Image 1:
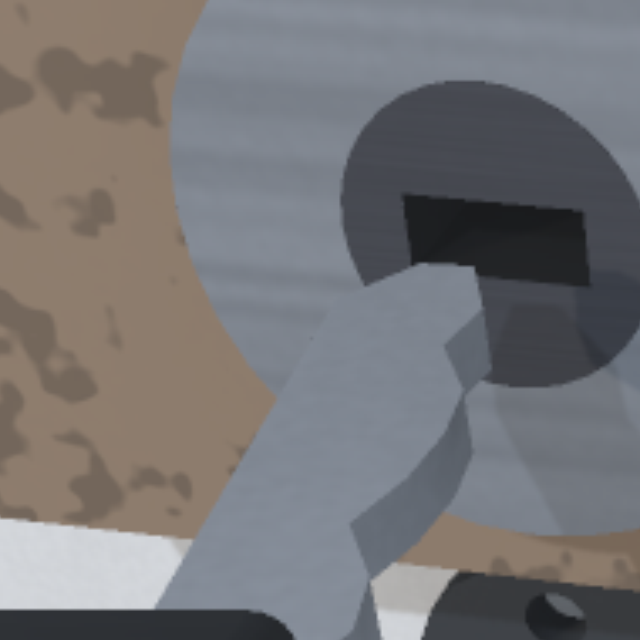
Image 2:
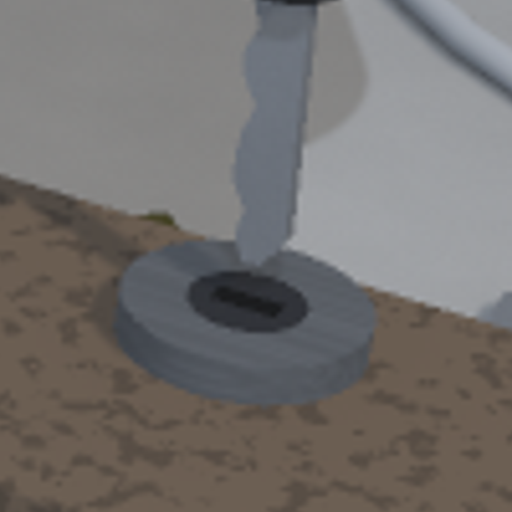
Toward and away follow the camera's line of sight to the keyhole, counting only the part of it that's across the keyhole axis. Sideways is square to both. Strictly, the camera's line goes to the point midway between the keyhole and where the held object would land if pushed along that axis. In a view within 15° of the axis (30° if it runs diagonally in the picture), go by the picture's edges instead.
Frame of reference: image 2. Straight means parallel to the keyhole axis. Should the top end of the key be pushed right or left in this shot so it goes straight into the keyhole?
Right.
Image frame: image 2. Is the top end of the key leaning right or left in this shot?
Left.
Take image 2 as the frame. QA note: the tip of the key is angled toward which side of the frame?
Right
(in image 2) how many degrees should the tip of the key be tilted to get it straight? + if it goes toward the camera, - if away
-3.6°
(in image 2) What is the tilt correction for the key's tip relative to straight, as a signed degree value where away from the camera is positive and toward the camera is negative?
+3.6°
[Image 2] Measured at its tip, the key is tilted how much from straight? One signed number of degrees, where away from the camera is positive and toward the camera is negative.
-3.6°
